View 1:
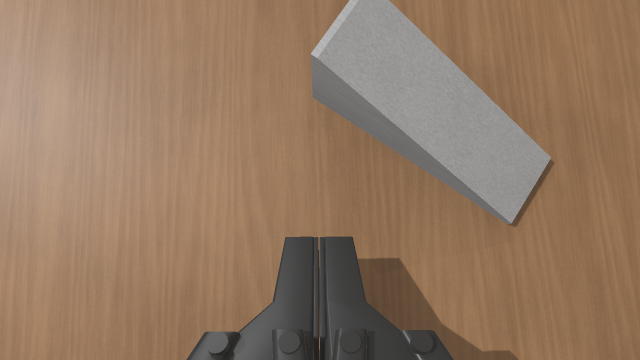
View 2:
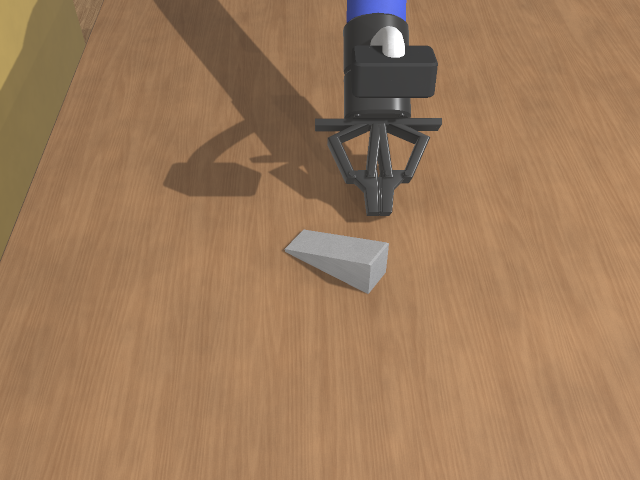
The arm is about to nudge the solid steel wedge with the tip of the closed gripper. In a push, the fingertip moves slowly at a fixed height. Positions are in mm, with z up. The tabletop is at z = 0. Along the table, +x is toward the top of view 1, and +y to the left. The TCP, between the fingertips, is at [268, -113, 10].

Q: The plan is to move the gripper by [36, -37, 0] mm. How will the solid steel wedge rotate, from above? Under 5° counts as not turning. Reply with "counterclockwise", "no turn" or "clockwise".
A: counterclockwise

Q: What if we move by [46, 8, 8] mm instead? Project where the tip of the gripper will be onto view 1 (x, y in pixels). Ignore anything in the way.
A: [289, 92]

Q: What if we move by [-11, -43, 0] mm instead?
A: [472, 296]

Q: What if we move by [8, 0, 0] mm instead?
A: [319, 228]

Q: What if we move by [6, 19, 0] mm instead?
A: [252, 236]
